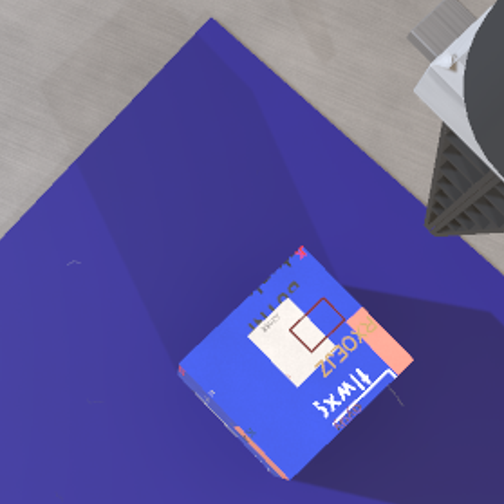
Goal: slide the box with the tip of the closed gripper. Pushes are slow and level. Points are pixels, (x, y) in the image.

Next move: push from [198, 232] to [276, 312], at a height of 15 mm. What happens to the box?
It slides, and turns clockwise by about 10° (seen from above).
